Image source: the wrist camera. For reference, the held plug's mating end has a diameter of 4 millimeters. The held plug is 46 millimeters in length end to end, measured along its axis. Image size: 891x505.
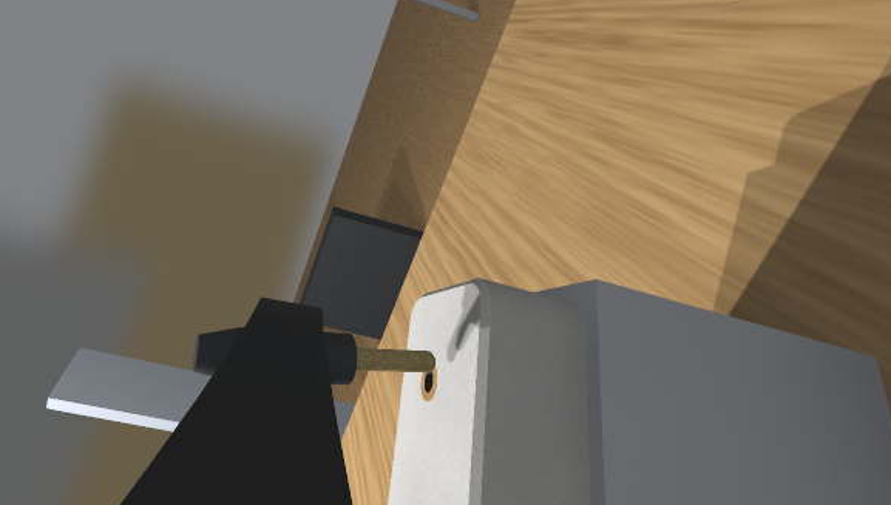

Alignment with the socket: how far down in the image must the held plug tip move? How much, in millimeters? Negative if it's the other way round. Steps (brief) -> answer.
Tip at (431, 361), socket at (428, 381)
Gap along the axis ≈ 3.3 mm
Pushed straight in, it lands at (447, 365)
Its miss has a component of 20.0 px up in the image
Scale that way ≈ 5.24 px/mm
Offset = 20.0 / 5.24 = 3.8 mm
Answer: 3.8
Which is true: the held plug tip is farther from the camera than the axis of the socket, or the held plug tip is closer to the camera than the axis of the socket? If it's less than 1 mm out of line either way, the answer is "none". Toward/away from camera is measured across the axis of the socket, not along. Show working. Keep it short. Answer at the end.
Tip at (431, 361), socket at (428, 381)
Gap along the axis ≈ 3.3 mm
Pushed straight in, it lands at (447, 365)
Its miss has a component of 16.0 px closer to the camera
Scale that way ≈ 2.17 px/mm
Offset = 16.0 / 2.17 = 7.4 mm
Answer: closer
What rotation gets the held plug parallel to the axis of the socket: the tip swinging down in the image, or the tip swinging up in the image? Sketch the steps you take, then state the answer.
Tip at (431, 361)
30 mm back along its center line: (286, 356)
If it were straight, that would be at (287, 328)
The difference has a component of 27.0 px down in the image
At about 5.82 px/mm, that's 27.0 / 5.82 = 4.6 mm
Its rear end leans asin(4.6 / 30) = 9° that way, so its tip points up in the image
Answer: down
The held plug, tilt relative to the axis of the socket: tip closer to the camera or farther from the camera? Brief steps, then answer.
If it were straight, the held plug would be seen about 65° from end-on
It's seen about 60° from end-on
Its rear end leans 65 - 60 = 5° closer to the camera, so its tip points farther from the camera
Answer: farther
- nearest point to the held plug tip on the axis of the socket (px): (414, 378)
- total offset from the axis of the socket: 8.3 mm
